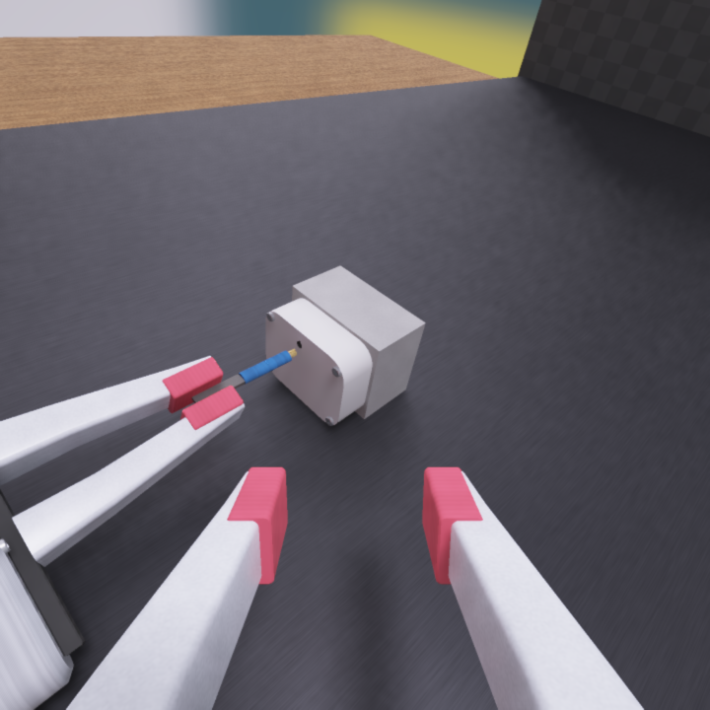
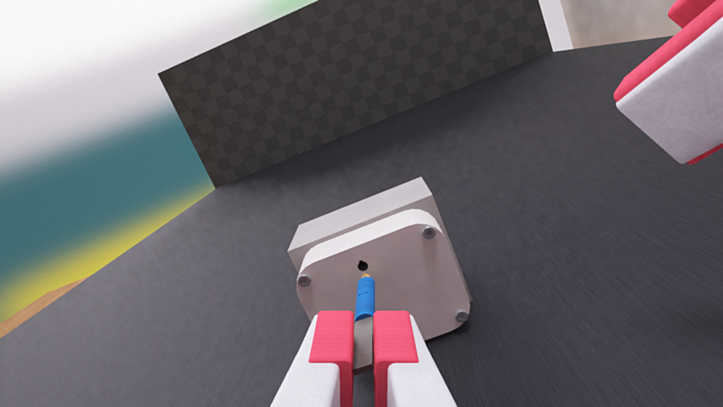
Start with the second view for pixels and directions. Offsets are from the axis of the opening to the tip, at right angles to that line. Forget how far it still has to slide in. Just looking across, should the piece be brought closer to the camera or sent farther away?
closer
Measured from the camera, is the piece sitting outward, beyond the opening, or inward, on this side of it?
Outward
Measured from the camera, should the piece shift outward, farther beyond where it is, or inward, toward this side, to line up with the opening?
Inward
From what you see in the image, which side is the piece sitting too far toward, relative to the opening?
The right
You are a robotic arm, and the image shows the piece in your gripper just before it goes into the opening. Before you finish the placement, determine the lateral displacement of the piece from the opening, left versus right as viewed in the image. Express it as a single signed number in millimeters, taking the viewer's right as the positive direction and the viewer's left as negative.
+1.3 mm
